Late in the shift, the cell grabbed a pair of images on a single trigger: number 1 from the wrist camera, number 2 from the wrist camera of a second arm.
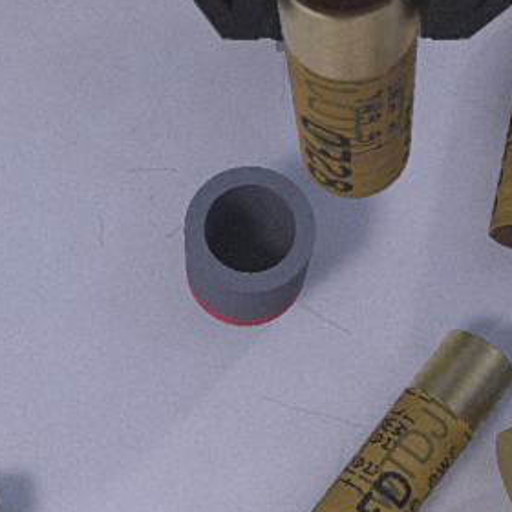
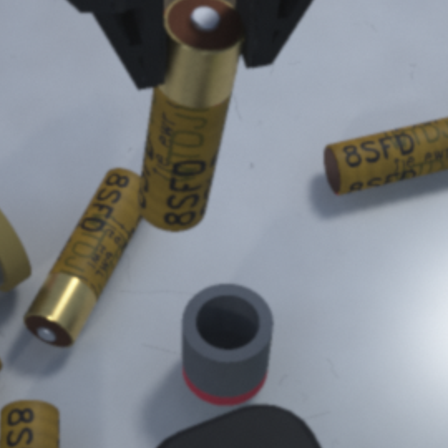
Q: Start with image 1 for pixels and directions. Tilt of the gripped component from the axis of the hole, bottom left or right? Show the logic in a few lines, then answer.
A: Bottom at (355, 147)
30 mm back along its center line: (350, 44)
If it were straight, that would be at (386, 41)
The difference has a component of 34.7 px left
At about 9.25 px/mm, that's 34.7 / 9.25 = 3.8 mm
Its back end leans asin(3.8 / 30) = 7° that way, so its bottom points right
Answer: right
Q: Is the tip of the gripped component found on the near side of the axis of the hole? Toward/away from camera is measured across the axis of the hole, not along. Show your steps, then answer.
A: Image 1: bottom at (355, 147), hole at (250, 228)
Image 2: bottom at (171, 205), hole at (227, 322)
Let g be the gap along the axis, d the offset away from image 1's camera, and s the offset to the right in image 1
s ≈ 12.8 mm
In image 1 it looks 11.9 mm out along the axis: 0.32 g + 0.94 d - 0.09 s = 11.9
In image 2 it looks 23.3 mm out along the axis: 0.51 g - 0.85 d - 0.11 s = 23.3
Solving: g = 45.7 mm, d = -1.7 mm
Answer: yes
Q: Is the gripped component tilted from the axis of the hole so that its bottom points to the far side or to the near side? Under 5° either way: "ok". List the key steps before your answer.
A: If it were straight, the gripped component would be seen about 23° from end-on
It's seen about 22° from end-on
Its back end leans 23 - 22 = 1° to the near side, so its bottom points to the far side
Answer: ok
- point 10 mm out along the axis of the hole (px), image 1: (252, 208)
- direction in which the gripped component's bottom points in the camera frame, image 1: [0.13, 0.18, 0.98]
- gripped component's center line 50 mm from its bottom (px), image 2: (204, 22)
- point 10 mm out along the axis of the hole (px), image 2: (229, 299)
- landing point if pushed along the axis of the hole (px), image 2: (173, 319)
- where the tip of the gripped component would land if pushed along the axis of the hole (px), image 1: (324, 252)
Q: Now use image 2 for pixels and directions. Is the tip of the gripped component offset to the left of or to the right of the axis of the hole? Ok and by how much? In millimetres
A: left, 12.9 mm
